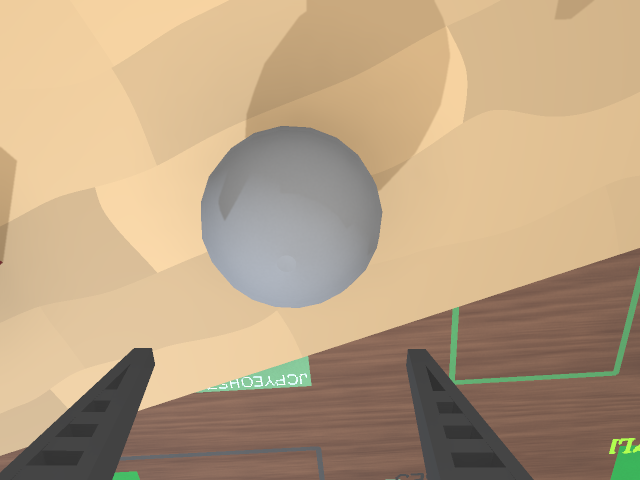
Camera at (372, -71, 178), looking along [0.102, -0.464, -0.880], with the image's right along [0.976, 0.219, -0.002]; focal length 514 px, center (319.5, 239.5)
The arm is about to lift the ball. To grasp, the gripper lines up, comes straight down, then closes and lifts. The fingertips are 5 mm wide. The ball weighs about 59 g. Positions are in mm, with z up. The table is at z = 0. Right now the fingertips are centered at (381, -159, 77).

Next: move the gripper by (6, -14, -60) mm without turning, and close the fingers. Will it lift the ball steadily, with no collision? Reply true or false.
false

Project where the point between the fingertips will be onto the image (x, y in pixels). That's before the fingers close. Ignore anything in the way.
(300, 279)

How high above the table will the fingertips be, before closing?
18 mm
